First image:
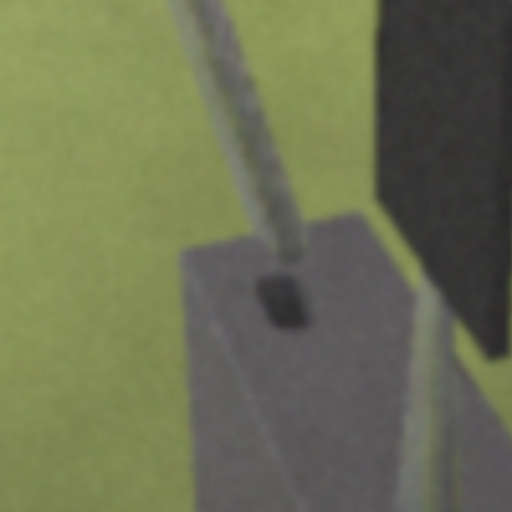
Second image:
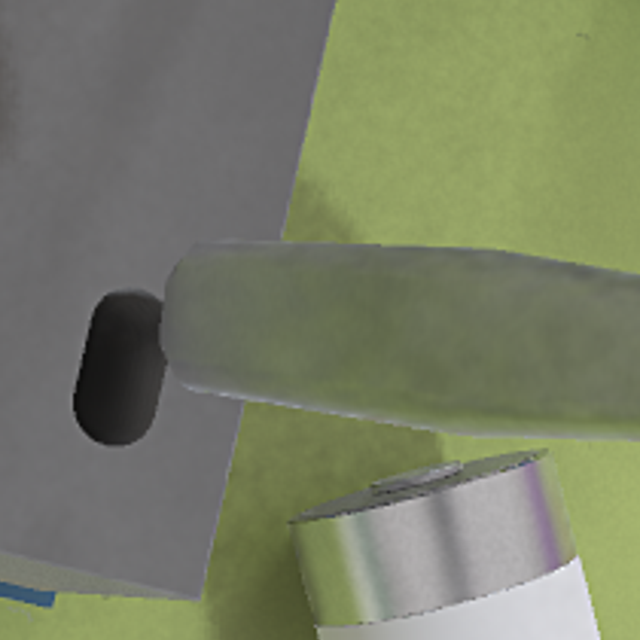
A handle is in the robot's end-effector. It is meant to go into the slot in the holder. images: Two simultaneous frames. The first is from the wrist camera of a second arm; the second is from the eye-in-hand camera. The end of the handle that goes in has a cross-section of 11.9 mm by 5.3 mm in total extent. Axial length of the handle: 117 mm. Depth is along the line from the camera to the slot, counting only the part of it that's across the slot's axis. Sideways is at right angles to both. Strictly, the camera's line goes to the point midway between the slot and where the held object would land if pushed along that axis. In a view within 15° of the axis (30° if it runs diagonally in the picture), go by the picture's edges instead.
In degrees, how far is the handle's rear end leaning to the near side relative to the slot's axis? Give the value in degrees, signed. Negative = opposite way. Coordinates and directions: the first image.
-1
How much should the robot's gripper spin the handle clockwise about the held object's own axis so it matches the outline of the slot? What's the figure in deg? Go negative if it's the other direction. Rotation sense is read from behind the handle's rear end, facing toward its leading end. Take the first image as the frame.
9
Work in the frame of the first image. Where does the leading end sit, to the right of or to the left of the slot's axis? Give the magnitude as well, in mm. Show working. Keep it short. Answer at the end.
Leading end at x=287, y=252, slot at x=285, y=301
Gap along the axis ≈ 11.7 mm
Pushed straight in, it lands at x=288, y=317
Its miss has a component of 2.7 px right
Scale that way ≈ 6.8 px/mm
Offset = 2.7 / 6.8 = 0.4 mm
=> right, 0.4 mm
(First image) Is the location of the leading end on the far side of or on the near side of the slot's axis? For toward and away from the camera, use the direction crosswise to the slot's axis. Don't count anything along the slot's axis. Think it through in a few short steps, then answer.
The first image: leading end at x=287, y=252, slot at x=285, y=301
The second image: leading end at x=179, y=313, slot at x=123, y=367
Let g be the gap along the axis, d the offset away from the first image's camera, and s the offset to the right in the first image
s ≈ 0.4 mm
In the first image it looks 6.9 mm out along the axis: 0.78 g + 0.62 d = 6.9
In the second image it looks 5.7 mm out along the axis: 0.28 g - 0.77 d - 0.57 s = 5.7
Solving: g = 11.6 mm, d = -3.5 mm
=> near side
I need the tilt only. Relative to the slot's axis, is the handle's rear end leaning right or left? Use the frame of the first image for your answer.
left
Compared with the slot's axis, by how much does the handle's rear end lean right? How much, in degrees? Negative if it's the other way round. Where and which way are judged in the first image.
-16
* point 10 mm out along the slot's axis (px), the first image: x=284, y=246
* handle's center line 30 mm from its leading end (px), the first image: x=222, y=76
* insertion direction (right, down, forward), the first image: [0.02, 0.89, 0.46]
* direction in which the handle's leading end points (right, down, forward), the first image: [0.29, 0.86, 0.43]
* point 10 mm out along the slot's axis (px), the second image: x=155, y=355
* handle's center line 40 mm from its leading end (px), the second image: x=491, y=344
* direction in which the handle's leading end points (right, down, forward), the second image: [-0.56, -0.18, 0.81]
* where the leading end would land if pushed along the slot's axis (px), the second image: x=140, y=329
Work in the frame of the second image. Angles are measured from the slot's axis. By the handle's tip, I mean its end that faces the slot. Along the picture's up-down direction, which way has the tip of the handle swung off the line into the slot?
Upward
